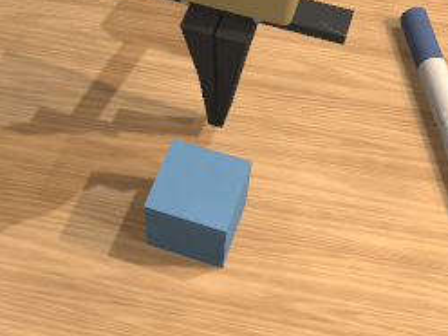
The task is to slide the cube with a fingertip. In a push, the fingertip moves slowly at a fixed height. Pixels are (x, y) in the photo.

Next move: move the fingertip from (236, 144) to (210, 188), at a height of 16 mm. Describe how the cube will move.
It slides along with almost no turn.
